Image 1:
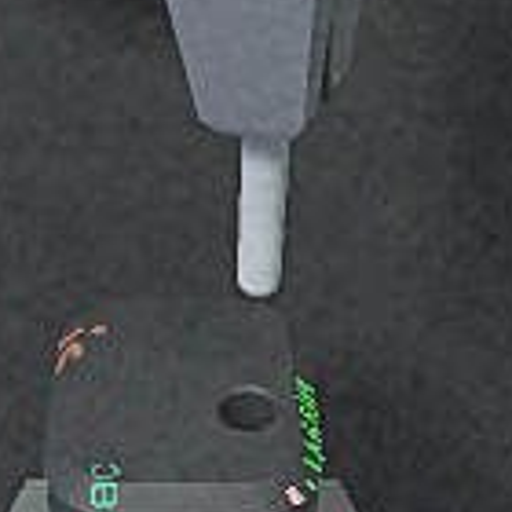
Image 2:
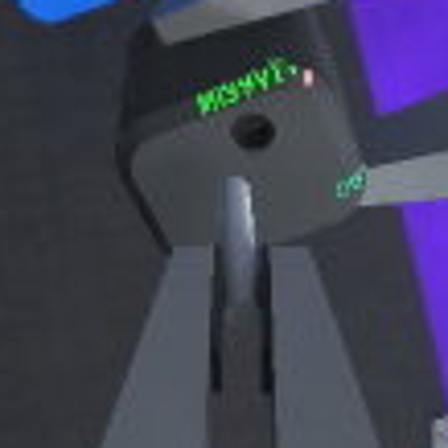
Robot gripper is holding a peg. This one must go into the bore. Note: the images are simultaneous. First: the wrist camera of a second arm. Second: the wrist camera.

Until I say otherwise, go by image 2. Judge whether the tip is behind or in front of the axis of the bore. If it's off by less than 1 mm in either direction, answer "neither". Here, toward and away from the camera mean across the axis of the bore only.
neither

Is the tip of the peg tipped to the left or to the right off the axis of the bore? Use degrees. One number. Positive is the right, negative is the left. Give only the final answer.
0
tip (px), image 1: (257, 292)
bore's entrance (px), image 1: (248, 407)
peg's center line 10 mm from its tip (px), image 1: (262, 205)
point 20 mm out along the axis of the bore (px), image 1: (257, 246)
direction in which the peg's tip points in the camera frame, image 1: [0.00, 0.79, 0.61]
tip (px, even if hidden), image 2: (232, 184)
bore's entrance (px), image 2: (251, 133)
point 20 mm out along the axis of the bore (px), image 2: (259, 210)
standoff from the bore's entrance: 12.4 mm
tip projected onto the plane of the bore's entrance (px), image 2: (229, 138)
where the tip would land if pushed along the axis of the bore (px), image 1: (252, 387)

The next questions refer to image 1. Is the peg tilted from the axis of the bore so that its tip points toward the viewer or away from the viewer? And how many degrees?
0°
